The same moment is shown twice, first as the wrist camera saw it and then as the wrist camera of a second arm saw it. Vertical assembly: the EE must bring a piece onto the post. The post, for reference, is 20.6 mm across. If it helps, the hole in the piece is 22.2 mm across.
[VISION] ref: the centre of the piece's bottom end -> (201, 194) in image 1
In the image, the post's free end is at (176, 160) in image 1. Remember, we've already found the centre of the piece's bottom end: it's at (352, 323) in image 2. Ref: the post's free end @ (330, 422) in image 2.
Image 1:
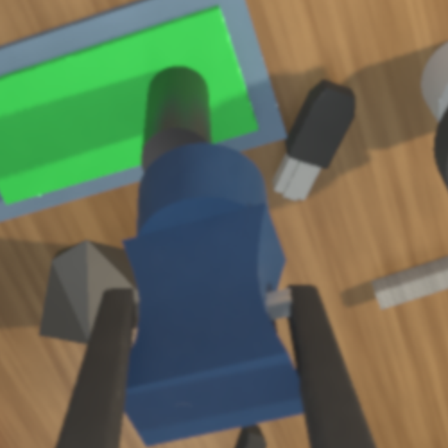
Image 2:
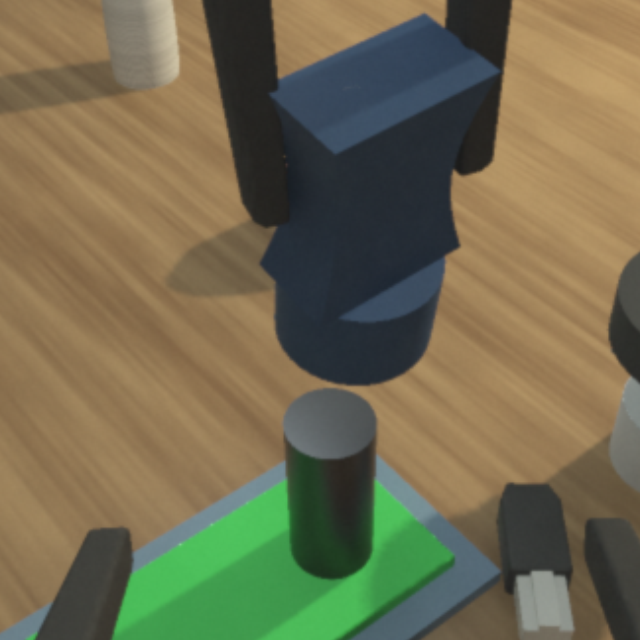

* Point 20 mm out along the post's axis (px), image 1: (176, 197)
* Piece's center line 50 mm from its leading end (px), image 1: (210, 350)
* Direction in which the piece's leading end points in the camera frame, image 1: [-0.01, -0.60, 0.80]
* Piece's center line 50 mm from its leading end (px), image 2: (375, 138)
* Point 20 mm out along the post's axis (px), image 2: (329, 358)
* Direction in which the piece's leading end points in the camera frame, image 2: [-0.04, 0.61, 0.79]
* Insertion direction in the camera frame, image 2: [0.02, 0.71, 0.71]
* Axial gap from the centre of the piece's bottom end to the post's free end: 24.4 mm
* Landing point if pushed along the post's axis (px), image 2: (352, 402)
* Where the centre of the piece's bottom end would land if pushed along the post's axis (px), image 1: (200, 149)
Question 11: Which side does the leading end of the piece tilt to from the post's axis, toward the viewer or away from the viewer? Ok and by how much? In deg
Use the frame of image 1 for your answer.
Toward, 8.5°
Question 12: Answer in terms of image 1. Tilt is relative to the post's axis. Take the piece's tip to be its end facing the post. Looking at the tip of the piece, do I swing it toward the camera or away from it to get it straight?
Away
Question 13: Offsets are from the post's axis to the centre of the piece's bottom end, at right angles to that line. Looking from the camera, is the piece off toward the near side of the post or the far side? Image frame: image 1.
Near side
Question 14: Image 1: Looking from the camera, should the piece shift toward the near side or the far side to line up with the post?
Far side
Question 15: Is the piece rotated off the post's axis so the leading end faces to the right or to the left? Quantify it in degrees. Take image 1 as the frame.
Left, 1.1°
